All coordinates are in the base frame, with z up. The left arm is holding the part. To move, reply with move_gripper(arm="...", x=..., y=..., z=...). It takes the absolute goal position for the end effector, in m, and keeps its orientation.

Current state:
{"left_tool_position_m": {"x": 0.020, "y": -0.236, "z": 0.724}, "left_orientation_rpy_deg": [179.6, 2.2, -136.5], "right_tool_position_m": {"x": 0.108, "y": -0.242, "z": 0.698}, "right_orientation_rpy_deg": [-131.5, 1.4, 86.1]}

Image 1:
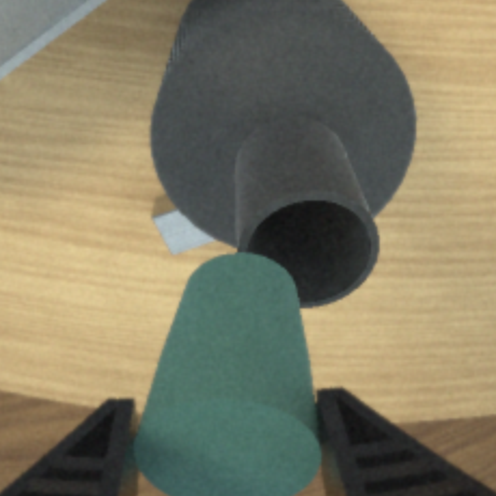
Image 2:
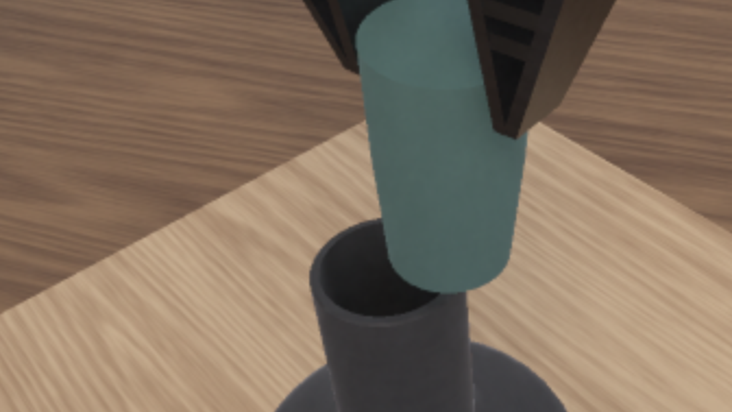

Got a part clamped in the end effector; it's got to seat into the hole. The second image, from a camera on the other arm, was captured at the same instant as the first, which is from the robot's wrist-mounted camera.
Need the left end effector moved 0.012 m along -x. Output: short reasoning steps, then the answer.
Now at {"x": 0.020, "y": -0.236, "z": 0.724}
Move by {"x": -0.012, "y": 0.000, "z": 0.000}
x: 0.020 - 0.012 = 0.008
y: -0.236 + 0.000 = -0.236
z: 0.724 + 0.000 = 0.724
Final answer: move_gripper(arm="left", x=0.008, y=-0.236, z=0.724)

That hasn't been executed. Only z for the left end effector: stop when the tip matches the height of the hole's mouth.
move_gripper(arm="left", x=0.020, y=-0.236, z=0.715)

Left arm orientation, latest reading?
[179.6, 2.2, -136.5]
